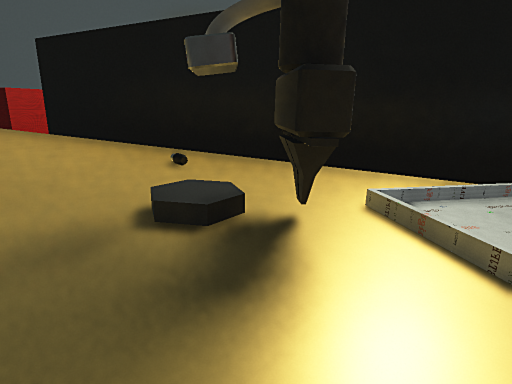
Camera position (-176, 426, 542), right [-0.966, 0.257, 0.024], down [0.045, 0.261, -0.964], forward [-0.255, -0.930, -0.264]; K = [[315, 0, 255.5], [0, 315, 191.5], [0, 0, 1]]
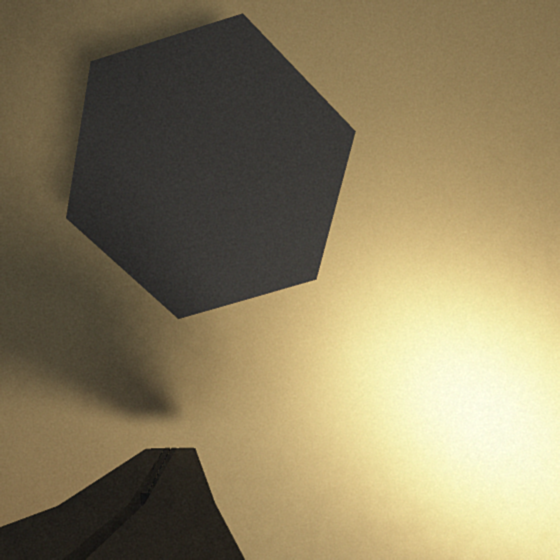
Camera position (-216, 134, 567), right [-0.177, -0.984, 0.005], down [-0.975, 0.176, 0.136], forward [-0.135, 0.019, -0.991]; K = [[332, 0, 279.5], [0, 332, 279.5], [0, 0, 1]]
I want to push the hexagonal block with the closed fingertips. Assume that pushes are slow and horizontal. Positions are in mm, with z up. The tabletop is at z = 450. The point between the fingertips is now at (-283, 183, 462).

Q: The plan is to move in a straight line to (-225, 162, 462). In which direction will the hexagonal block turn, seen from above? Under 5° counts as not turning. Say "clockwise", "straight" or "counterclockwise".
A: straight

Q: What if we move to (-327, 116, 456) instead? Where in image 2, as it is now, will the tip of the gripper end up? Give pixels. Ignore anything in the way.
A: (376, 518)

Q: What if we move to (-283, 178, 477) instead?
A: (173, 482)

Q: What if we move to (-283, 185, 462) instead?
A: (166, 453)
